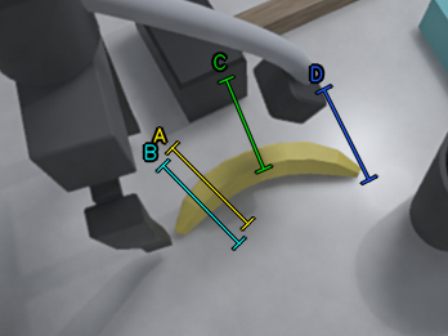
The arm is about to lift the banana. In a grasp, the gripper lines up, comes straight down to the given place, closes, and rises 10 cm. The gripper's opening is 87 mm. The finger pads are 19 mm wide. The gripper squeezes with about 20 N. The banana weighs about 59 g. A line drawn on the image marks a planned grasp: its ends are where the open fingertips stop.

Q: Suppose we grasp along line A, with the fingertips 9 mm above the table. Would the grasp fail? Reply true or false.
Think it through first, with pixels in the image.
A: Open fingertips: (172, 148) and (247, 223)
Way in: clear.
The fingers overlap it by 15 mm from their tips.
Width at the pads: 28 mm
Once gripped, the pads press on it about 5° from head-on.
Weight: about 59 g
Center of mass: (261, 172), 39 mm horizontally from the middle of where it's gripped
The pads can hold that.
Answer: false
